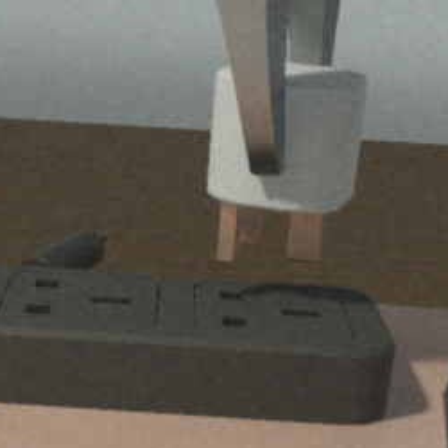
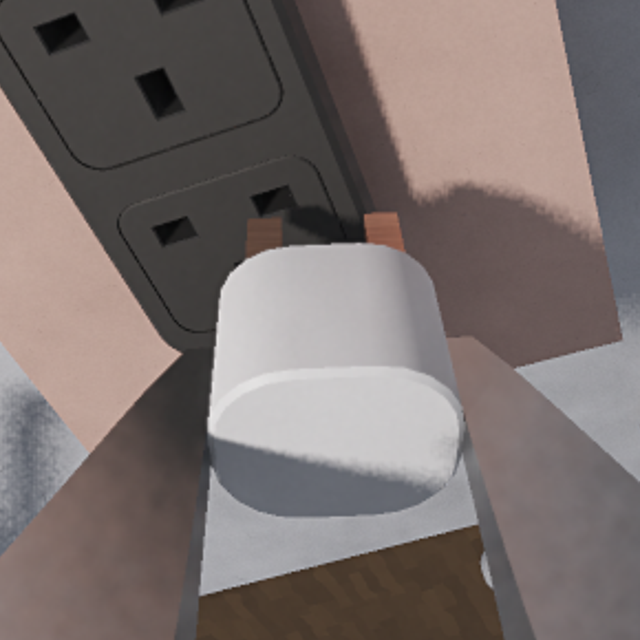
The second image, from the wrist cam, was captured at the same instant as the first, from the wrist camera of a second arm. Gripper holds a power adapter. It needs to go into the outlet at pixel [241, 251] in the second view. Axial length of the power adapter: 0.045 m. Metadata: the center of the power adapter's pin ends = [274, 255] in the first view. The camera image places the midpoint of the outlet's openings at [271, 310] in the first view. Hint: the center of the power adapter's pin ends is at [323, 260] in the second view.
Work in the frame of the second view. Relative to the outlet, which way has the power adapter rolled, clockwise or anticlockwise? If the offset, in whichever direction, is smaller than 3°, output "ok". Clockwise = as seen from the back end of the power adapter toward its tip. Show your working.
Across its tip, its midline runs from [252, 263] to [395, 257]
Matched to the outlet, that would run from [257, 280] to [392, 240]
So it's rolled about 18° clockwise
Answer: clockwise
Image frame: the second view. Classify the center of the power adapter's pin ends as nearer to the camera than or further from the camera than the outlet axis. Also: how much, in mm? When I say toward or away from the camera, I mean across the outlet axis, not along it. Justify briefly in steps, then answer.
The second view: tip at [323, 260], outlet at [241, 251]
The first view: tip at [274, 255], outlet at [271, 310]
Let g be the gap along the axis, d the offset away from the second view's camera, and s the offset to the right in the second view
s ≈ 16.7 mm
In the second view it looks 1.0 mm out along the axis: 0.63 g + 0.77 d - 0.06 s = 1.0
In the first view it looks 14.0 mm out along the axis: 0.96 g - 0.08 d + 0.27 s = 14.0
Solving: g = 9.5 mm, d = -5.1 mm
Answer: nearer, 5.1 mm
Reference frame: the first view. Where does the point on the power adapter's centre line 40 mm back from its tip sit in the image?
[291, 93]
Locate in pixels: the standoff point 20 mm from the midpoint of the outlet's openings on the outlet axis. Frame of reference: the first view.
[279, 230]
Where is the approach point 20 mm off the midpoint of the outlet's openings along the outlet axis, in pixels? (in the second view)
[237, 318]
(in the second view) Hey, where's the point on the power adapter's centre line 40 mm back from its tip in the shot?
[334, 425]
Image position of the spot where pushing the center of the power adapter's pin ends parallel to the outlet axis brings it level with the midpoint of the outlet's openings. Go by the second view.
[321, 231]
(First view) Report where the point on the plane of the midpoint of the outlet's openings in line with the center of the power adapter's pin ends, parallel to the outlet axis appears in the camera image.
[270, 291]
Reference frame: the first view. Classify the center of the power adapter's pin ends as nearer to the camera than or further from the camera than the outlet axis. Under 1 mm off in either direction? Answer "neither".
further
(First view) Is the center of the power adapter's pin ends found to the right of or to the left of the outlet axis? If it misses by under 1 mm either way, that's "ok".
ok
